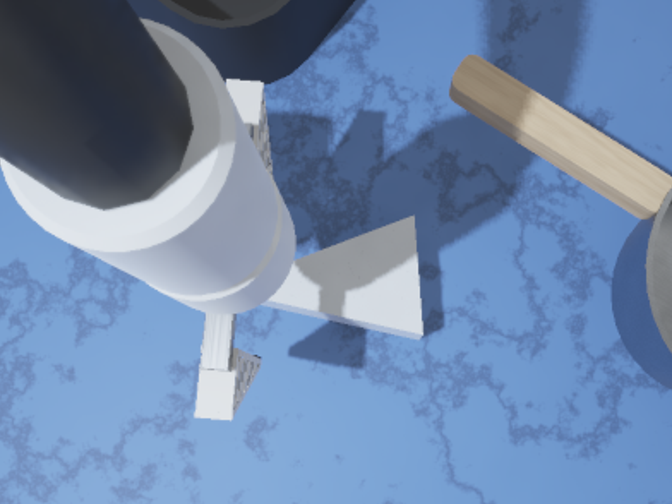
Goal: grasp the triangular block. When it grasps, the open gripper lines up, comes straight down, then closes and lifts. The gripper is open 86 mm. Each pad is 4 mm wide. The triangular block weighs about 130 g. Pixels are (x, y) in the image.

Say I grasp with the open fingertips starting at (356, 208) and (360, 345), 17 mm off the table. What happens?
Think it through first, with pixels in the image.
Way in: clear.
The fingers overlap it by 15 mm from their tips.
Width at the pads: 51 mm
Once gripped, the pads press on it about 15° from head-on.
Weight: about 130 g
Center of mass: (352, 284), 4 mm horizontally from the middle of where it's gripped
The pads can hold that.
Answer: It's held firmly, and lifts cleanly.
